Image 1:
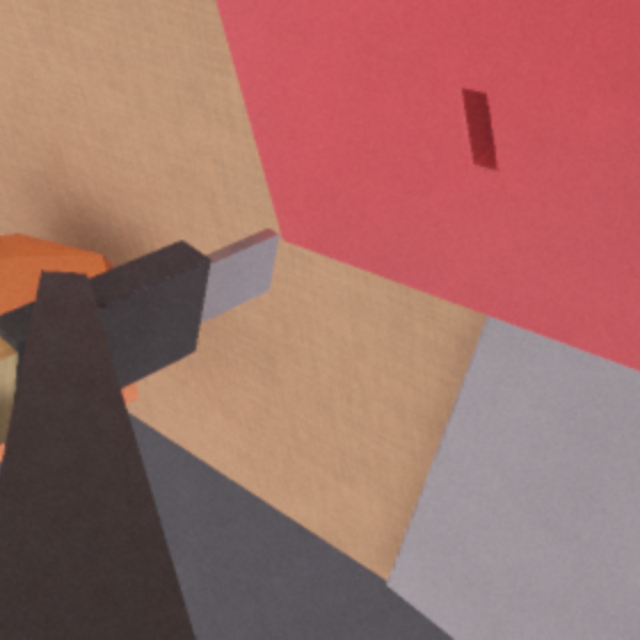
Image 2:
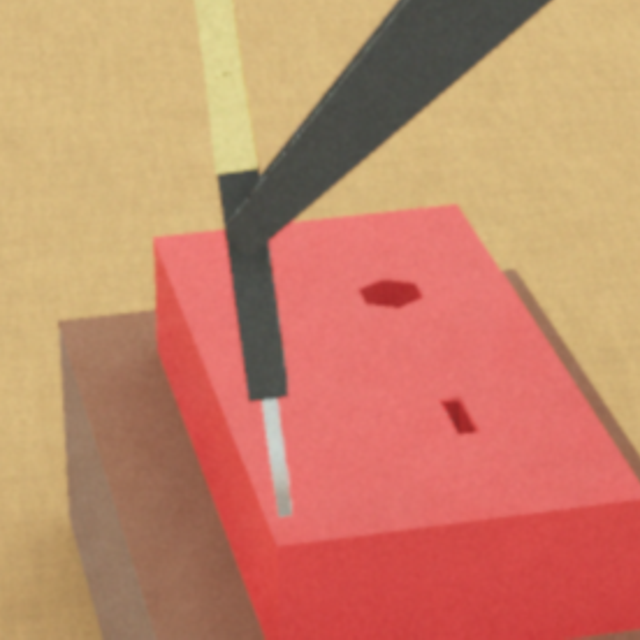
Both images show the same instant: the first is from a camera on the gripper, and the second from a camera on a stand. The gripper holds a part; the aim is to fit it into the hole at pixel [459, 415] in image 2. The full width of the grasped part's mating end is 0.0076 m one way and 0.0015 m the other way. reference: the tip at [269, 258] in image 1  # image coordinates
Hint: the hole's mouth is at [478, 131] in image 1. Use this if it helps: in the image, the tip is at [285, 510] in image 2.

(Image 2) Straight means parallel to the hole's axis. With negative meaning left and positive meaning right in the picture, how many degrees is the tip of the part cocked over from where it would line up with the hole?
7°
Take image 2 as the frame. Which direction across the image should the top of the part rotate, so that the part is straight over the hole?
Right
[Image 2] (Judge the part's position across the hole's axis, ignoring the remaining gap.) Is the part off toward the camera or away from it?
toward
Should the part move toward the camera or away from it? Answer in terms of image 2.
away
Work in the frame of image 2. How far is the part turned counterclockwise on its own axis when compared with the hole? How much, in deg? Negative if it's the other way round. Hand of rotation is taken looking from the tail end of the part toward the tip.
-11
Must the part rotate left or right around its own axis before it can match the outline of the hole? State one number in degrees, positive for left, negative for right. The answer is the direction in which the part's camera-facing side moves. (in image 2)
-11
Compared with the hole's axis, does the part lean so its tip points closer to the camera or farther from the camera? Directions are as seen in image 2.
Closer
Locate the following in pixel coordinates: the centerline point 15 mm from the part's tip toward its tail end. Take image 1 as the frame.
[173, 303]
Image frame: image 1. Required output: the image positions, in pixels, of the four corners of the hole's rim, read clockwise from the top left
[459, 89], [485, 94], [496, 172], [472, 166]
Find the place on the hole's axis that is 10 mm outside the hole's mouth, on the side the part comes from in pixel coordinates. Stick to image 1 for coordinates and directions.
[418, 201]
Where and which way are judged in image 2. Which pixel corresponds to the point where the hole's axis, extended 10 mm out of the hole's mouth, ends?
[459, 338]
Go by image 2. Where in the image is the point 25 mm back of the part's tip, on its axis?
[253, 280]
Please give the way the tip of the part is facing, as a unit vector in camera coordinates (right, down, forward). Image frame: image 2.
[0.14, 0.99, 0.02]
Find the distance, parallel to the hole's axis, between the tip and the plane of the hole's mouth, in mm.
3.8 mm
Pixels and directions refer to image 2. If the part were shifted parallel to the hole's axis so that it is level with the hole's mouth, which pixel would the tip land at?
[286, 540]
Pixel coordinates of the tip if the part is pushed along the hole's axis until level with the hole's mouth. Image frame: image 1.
[289, 237]
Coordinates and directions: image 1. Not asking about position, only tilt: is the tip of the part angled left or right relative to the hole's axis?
Right
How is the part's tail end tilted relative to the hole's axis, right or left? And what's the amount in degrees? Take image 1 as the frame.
15° left
